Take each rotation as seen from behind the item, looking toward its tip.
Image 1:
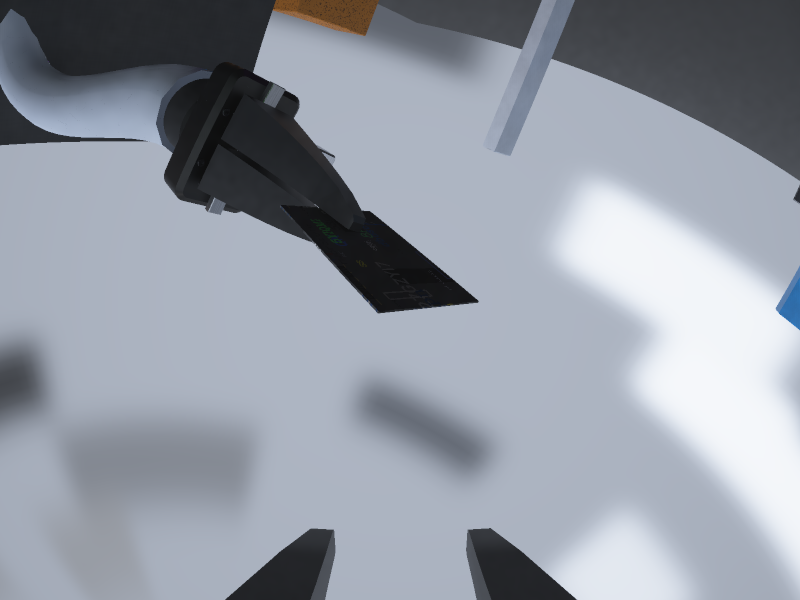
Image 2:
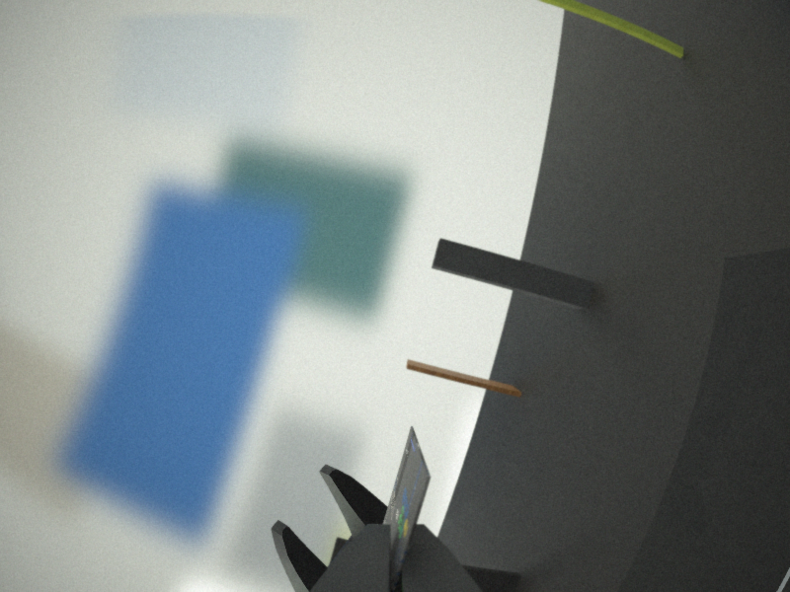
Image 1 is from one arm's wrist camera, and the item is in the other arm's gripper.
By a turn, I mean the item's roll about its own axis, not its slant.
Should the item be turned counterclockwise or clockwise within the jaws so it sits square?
Counterclockwise
